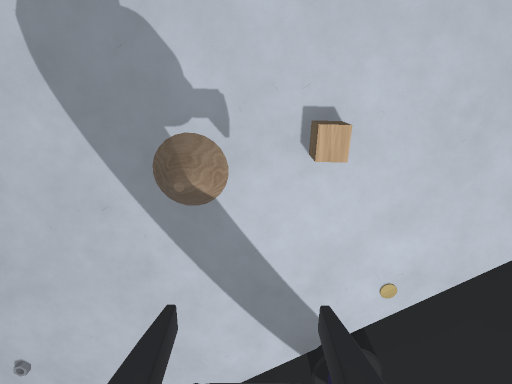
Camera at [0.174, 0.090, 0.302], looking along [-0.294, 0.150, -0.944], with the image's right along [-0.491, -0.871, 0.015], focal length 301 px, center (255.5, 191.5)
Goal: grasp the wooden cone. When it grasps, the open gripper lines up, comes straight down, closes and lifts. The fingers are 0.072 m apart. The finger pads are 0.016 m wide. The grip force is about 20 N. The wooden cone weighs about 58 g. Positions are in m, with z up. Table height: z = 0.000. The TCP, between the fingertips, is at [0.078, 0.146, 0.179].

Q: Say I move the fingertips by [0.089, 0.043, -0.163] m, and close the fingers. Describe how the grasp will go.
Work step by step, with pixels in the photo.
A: Open fingertips: [126, 146] and [202, 147]
Their height above the table: 0.015 m
Way in: a finger hits the wooden cone at [201, 157].
Answer: A finger hits the wooden cone on the way in.

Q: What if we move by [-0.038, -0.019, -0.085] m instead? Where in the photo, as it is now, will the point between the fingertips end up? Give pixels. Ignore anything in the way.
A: [293, 264]

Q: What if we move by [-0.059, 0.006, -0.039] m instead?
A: [284, 339]

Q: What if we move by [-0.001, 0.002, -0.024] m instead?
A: [246, 290]
